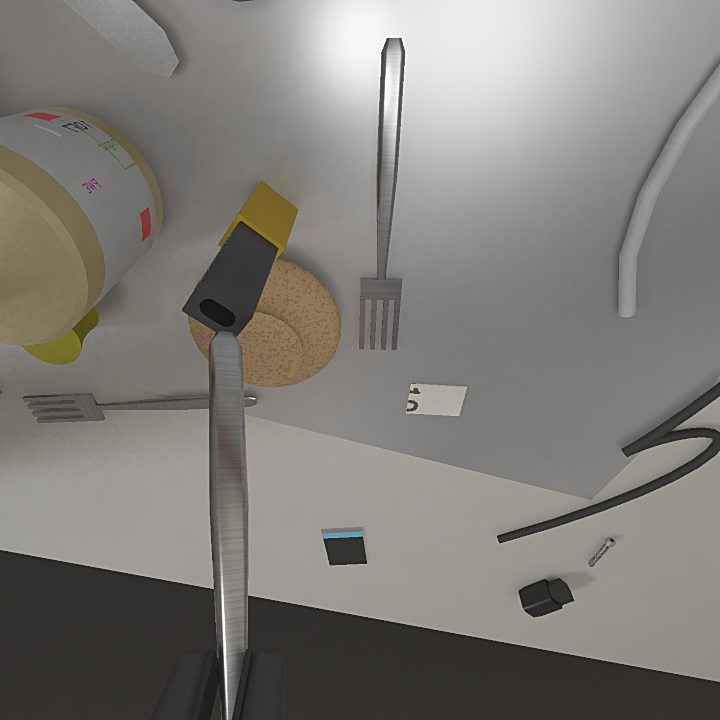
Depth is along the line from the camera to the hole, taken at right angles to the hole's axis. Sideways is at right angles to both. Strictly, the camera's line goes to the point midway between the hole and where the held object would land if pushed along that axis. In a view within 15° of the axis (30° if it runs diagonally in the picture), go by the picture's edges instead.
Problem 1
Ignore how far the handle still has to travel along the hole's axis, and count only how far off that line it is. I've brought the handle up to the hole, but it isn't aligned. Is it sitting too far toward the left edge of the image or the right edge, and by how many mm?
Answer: The right edge, 3.9 mm
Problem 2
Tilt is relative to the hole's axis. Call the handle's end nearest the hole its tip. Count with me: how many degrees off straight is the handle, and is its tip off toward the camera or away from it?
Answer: 18 degrees, toward the camera.
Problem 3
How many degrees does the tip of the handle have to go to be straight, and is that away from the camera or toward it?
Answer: 18°, away from the camera
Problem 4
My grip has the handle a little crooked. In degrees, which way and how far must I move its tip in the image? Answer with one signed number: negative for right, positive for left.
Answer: -21°
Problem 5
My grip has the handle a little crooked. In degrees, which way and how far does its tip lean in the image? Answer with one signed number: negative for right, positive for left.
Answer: 21°
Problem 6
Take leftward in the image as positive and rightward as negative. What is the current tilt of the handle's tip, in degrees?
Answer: 21°
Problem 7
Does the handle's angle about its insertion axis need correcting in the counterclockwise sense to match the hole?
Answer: No.
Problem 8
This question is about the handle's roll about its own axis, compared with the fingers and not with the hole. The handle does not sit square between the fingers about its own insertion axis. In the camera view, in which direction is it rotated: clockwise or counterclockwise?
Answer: Clockwise
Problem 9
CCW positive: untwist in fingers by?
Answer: +25°
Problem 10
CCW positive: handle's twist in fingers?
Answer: -25°
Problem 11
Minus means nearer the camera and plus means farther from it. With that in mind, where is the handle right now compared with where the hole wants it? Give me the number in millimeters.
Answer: +2.8 mm
